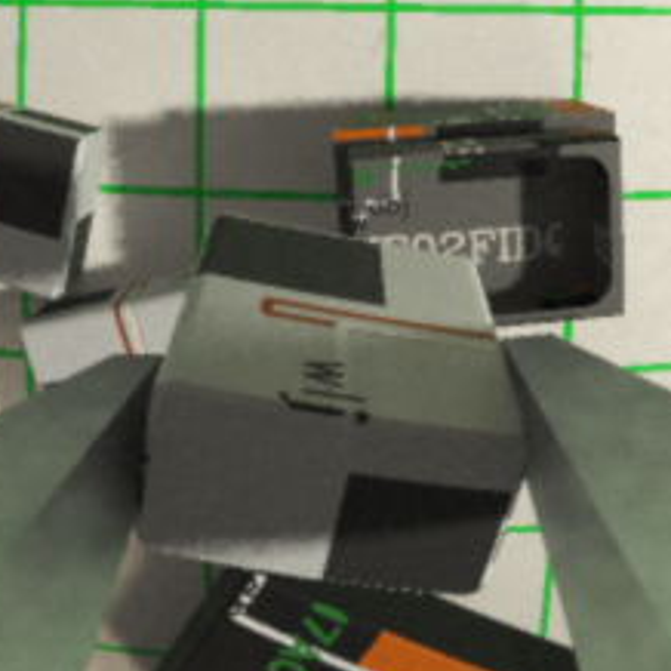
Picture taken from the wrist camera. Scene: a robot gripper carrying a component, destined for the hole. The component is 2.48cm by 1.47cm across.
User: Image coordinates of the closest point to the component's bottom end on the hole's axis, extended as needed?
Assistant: (523, 290)
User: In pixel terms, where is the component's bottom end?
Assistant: (331, 305)
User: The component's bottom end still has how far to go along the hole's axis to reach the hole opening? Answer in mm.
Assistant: Unclear when looking along the axis: about 21 to 33 mm. A side view would help.
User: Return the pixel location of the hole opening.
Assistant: (492, 240)
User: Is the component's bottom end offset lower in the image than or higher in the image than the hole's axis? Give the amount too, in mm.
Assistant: 1 mm lower
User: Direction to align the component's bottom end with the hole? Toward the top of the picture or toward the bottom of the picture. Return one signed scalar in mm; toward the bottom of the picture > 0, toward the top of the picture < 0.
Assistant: -1
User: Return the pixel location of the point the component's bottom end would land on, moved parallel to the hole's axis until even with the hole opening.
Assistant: (337, 251)
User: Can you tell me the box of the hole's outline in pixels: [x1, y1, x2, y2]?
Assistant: [364, 152, 613, 325]
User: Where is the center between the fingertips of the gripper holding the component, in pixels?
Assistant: (333, 376)
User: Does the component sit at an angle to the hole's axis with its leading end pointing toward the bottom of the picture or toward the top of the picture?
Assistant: Up
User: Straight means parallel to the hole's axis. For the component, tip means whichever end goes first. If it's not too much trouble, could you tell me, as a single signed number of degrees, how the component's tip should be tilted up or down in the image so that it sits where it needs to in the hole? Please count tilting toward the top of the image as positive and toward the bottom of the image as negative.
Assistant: -10°
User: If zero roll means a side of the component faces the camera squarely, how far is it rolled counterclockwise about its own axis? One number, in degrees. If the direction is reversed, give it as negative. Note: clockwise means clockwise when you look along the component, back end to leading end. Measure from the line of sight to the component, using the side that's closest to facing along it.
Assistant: -10
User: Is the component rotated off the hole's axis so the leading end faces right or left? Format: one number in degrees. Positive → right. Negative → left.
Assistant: -1
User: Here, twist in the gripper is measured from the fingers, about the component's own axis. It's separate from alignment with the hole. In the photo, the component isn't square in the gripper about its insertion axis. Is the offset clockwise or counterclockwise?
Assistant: Clockwise
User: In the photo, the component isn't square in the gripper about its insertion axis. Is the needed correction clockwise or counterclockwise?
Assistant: Counterclockwise
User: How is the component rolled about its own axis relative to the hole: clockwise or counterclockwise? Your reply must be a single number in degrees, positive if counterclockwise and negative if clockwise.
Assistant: -15
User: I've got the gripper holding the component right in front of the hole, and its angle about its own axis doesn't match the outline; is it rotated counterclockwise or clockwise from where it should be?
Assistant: It's rotated 15° clockwise from where it should be.
